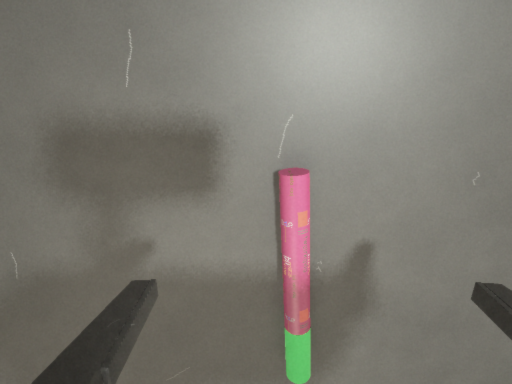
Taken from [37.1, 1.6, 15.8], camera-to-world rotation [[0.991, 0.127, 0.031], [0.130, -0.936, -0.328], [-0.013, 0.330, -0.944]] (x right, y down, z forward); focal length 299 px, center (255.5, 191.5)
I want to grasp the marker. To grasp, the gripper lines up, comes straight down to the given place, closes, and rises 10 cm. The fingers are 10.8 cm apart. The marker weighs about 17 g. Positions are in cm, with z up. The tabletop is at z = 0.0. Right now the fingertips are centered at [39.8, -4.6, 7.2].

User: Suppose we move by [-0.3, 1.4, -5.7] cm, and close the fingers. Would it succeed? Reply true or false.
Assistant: false

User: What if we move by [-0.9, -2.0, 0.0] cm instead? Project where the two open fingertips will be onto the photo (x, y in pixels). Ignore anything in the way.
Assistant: [131, 330] and [427, 333]

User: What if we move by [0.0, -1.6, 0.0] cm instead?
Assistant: [156, 323] and [455, 326]

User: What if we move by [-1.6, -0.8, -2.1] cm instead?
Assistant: [133, 268] and [392, 270]

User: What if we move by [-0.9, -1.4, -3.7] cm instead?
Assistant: [163, 260] and [390, 261]

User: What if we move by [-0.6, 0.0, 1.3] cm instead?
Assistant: [124, 311] and [482, 315]

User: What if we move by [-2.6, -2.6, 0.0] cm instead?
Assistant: [87, 336] and [378, 340]

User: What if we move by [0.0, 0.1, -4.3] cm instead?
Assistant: [186, 228] and [412, 230]
